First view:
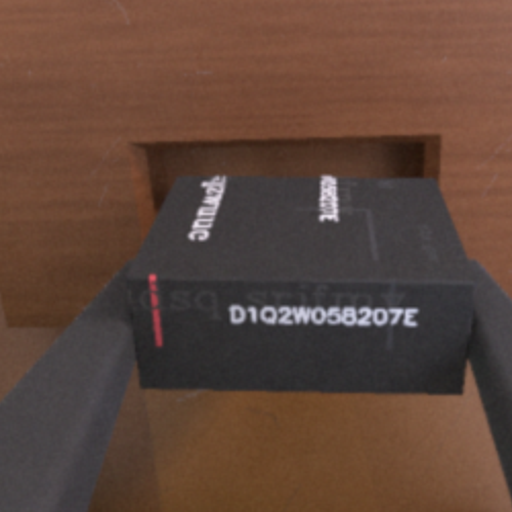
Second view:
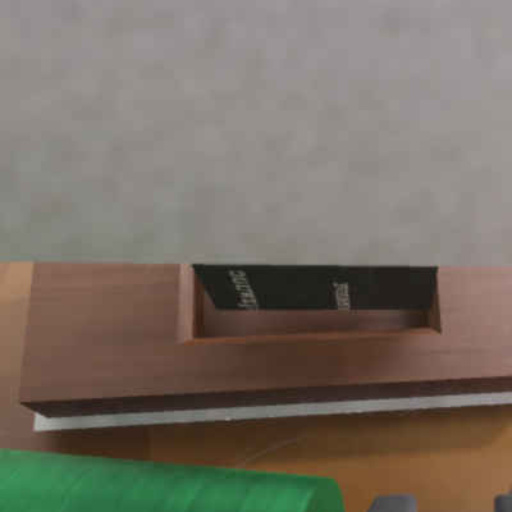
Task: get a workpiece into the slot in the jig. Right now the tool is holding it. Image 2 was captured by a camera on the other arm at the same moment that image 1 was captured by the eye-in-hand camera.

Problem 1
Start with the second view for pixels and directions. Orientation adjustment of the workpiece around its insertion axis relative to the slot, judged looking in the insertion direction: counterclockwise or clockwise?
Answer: counterclockwise

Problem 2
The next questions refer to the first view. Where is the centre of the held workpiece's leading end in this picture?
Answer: (306, 223)

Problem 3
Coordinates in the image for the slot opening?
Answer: (286, 212)

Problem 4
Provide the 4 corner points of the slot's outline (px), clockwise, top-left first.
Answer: (141, 154), (427, 146), (423, 267), (159, 272)

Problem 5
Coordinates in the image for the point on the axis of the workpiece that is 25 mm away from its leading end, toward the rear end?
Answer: (300, 337)

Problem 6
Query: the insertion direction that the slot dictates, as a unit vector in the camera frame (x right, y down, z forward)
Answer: [0.02, -0.35, 0.94]

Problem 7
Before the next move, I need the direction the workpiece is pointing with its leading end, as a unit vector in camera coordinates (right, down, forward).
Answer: [0.02, -0.35, 0.94]

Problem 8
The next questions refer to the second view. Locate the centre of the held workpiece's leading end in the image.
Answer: (326, 270)

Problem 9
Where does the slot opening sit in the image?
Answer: (310, 276)

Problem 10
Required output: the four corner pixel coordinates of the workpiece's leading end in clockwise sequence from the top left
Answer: (223, 230), (428, 231), (431, 310), (217, 311)

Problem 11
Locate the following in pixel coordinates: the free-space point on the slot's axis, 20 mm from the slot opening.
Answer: (299, 227)

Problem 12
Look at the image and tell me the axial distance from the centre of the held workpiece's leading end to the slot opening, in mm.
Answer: 3.0 mm

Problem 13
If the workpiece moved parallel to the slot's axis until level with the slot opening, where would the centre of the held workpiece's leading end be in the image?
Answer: (327, 276)

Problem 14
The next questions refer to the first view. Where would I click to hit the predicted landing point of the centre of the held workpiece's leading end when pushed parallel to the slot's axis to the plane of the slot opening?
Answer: (306, 213)
